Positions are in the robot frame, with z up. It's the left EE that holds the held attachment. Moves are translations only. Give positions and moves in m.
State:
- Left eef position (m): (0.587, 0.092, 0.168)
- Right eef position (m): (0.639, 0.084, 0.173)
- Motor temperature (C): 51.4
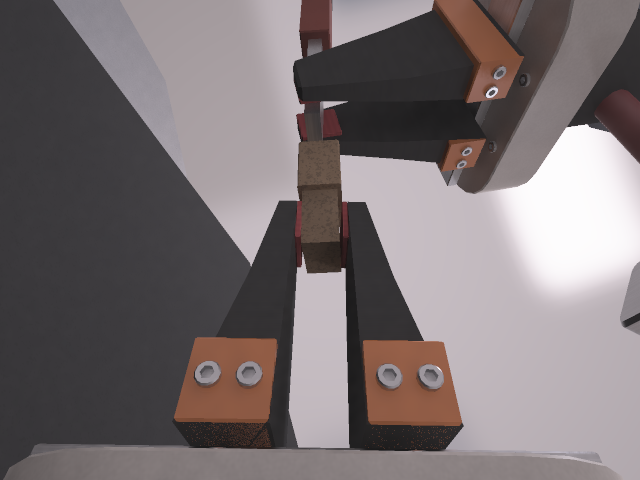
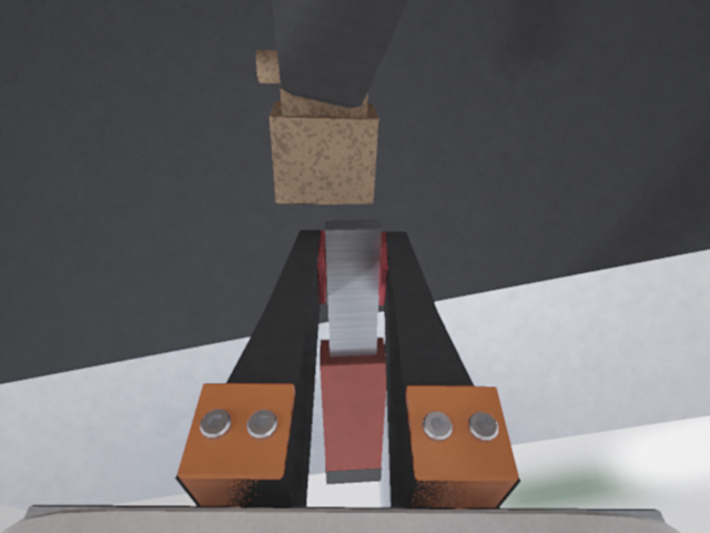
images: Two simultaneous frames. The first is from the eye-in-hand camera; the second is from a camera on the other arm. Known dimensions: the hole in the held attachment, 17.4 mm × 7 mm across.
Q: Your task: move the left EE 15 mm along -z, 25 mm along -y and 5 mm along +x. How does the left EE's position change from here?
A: (0.005, -0.025, -0.015)
